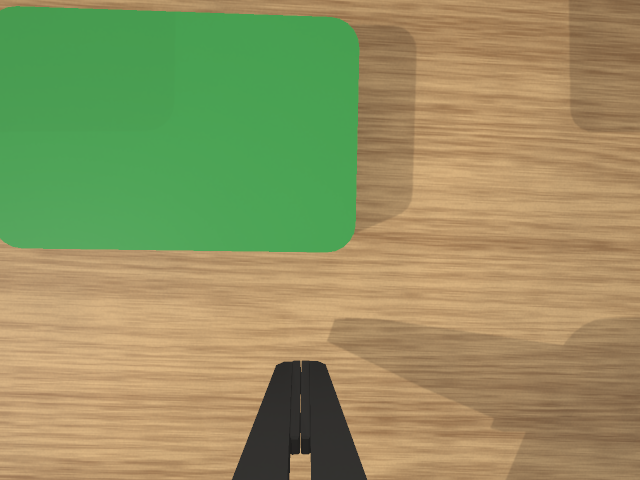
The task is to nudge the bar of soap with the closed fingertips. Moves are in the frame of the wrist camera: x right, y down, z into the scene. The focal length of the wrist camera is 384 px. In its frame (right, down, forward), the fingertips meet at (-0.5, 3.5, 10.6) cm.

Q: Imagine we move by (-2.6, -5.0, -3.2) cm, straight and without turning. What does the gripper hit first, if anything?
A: Nothing
